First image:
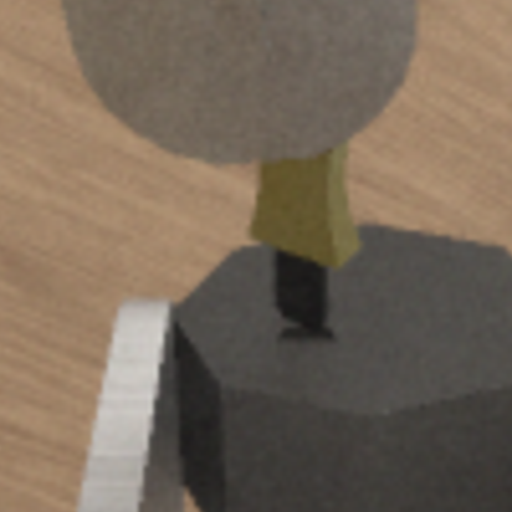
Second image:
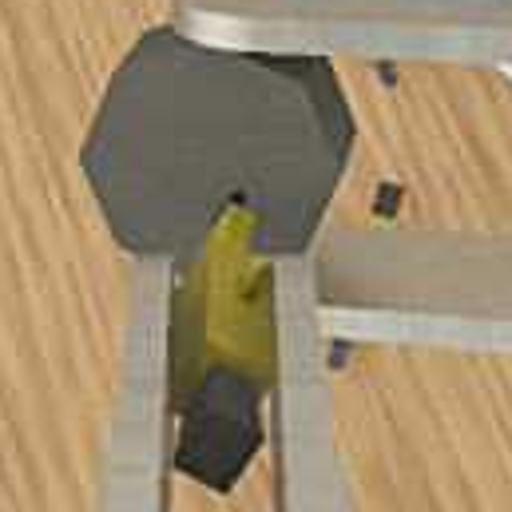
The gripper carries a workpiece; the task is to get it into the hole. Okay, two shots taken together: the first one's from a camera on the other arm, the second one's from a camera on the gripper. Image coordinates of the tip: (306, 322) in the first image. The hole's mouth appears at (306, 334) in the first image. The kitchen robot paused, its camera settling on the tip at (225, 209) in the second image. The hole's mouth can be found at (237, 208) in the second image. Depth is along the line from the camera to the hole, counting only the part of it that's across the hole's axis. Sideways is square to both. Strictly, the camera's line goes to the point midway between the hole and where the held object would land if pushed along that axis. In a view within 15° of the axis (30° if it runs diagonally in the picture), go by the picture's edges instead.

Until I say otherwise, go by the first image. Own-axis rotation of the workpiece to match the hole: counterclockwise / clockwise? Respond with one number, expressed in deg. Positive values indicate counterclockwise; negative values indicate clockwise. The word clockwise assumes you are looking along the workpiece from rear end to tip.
30

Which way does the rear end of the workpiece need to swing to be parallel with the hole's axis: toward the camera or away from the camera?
away

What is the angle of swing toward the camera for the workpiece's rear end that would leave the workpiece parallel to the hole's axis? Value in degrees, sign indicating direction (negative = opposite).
-10
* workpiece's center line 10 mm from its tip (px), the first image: (303, 222)
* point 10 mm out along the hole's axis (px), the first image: (304, 221)
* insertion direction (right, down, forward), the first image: [0.03, 0.90, 0.44]
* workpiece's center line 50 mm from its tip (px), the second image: (219, 423)
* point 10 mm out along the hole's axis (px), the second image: (221, 242)
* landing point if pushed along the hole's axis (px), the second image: (226, 208)
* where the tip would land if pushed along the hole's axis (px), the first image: (306, 326)
